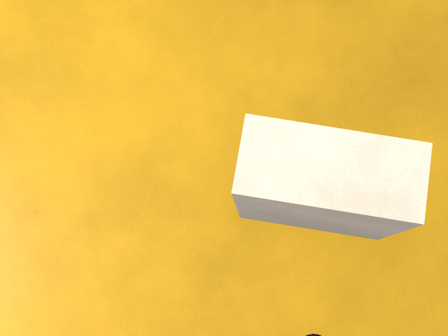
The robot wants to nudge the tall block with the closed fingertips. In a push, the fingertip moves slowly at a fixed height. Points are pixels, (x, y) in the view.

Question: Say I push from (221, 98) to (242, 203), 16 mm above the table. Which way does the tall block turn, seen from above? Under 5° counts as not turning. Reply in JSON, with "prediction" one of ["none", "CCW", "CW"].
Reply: {"prediction": "CCW"}
